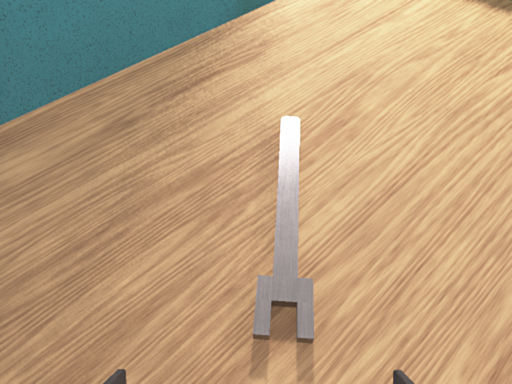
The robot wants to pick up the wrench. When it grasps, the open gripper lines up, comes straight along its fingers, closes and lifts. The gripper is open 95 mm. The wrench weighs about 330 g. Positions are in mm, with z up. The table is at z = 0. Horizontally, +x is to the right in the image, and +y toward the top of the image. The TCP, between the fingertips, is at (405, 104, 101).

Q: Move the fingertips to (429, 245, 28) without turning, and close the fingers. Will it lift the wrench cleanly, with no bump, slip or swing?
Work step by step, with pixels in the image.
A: Open fingertips: (227, 192) and (353, 191)
Their height above the table: 28 mm
Way in: clear.
Between the pads: nothing. They close 22 mm short of it.
Answer: No.

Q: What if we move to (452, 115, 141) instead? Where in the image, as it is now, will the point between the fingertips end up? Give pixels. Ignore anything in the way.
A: (420, 305)
